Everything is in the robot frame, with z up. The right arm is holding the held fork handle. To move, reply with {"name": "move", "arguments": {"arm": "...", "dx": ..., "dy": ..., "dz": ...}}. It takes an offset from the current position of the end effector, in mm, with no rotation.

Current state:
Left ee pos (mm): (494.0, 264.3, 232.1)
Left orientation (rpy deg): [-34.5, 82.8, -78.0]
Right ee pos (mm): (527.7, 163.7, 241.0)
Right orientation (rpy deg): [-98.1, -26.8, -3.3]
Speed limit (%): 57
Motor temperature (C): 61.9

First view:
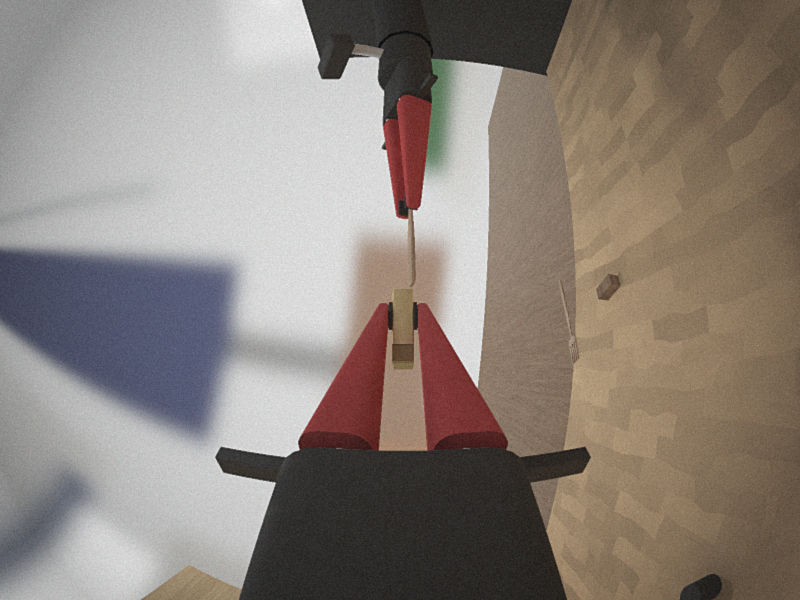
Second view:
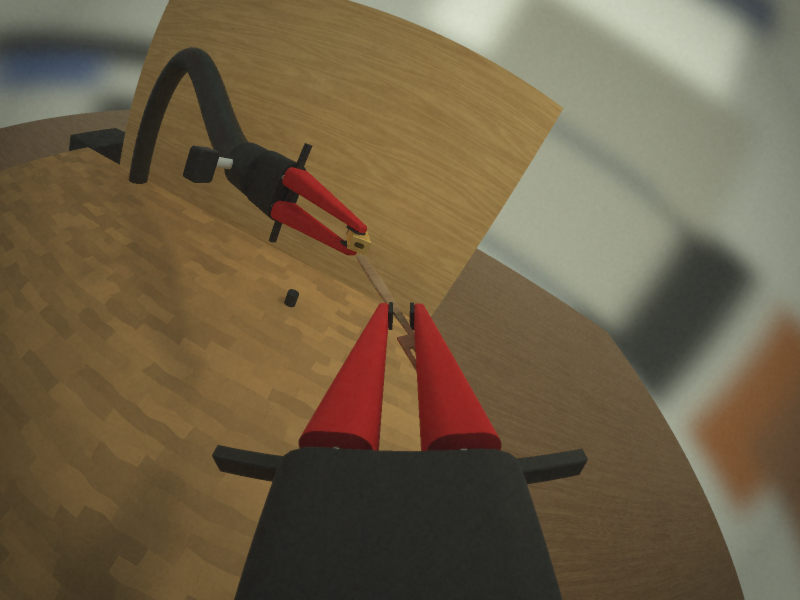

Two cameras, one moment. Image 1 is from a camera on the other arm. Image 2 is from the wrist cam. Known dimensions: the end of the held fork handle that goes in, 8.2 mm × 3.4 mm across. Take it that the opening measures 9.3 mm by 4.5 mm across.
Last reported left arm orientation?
[-34.5, 82.8, -78.0]
